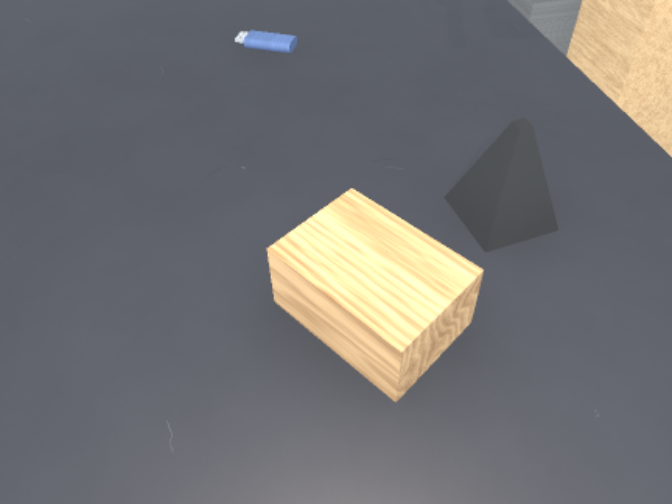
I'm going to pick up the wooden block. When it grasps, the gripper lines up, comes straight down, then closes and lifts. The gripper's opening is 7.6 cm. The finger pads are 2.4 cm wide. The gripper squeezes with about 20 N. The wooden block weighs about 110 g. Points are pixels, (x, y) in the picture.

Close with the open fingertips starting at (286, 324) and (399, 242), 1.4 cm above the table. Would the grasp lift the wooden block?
Yes.
